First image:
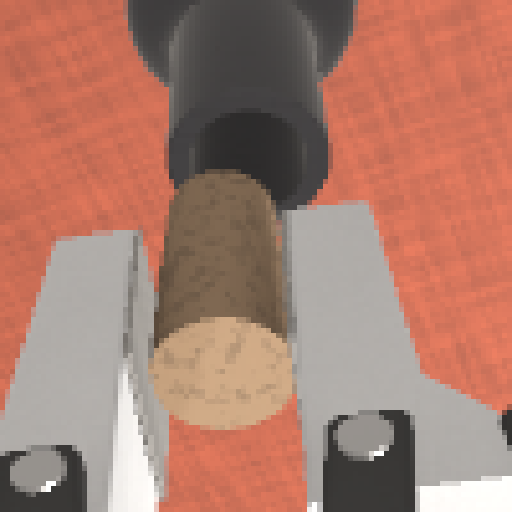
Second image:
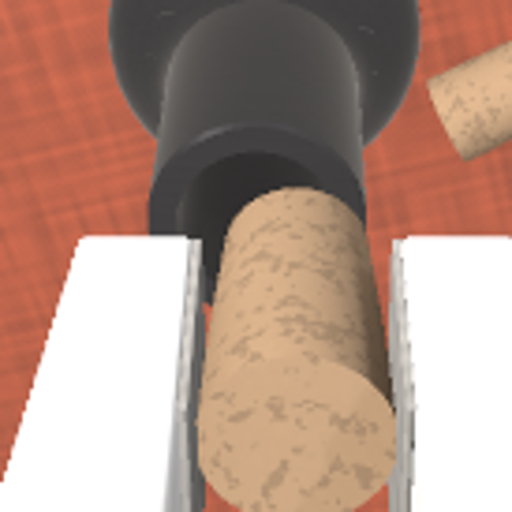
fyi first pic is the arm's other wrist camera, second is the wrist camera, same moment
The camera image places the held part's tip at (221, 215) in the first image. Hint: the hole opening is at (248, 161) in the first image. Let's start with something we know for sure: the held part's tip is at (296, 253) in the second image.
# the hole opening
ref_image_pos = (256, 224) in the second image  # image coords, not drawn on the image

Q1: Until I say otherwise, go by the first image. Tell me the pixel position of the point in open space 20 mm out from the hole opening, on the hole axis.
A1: (253, 260)
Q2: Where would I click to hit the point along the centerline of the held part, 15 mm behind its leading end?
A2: (222, 295)
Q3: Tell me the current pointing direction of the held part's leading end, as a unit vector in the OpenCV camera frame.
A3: [-0.01, -0.64, 0.77]
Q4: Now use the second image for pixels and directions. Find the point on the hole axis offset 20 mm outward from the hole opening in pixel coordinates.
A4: (252, 342)
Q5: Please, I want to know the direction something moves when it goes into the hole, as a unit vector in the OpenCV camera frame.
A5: [0.00, -0.56, 0.83]
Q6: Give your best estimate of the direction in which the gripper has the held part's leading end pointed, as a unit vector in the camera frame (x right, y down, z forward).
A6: [0.00, -0.56, 0.83]
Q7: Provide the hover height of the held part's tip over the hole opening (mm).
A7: 8.2
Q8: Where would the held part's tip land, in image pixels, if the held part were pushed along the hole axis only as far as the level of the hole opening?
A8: (296, 207)
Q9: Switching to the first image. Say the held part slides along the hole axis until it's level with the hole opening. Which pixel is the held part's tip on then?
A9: (221, 177)
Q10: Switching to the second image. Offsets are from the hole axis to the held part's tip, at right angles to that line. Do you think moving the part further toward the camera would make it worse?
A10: Yes
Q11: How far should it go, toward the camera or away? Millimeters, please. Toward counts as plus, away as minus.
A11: -1.8 mm
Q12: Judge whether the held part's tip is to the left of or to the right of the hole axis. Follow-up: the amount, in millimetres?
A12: 3.6 mm right
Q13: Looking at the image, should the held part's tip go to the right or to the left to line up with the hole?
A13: left
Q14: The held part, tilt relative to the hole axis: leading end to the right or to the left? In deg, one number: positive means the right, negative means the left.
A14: 0
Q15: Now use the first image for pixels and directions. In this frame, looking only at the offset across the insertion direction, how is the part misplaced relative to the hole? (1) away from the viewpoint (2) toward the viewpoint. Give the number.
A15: 1
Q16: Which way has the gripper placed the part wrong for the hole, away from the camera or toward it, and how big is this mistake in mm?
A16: Away from the camera, 2.1 mm.
